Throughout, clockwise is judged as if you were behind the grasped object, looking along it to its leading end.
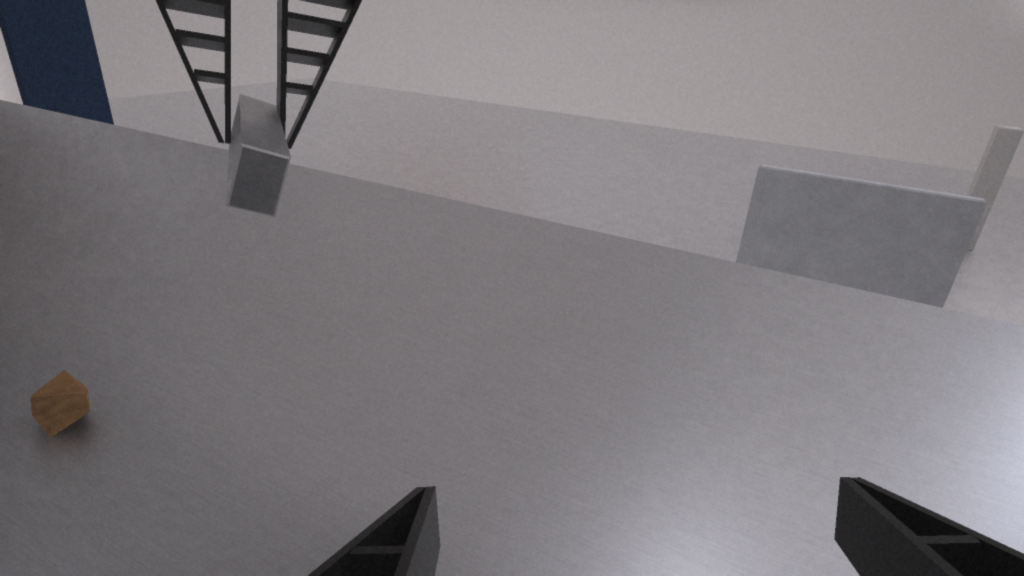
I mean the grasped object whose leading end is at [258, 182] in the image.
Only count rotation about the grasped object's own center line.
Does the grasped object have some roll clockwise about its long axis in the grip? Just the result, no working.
No
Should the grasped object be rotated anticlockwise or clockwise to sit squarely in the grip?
Clockwise
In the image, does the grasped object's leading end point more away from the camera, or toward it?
Toward
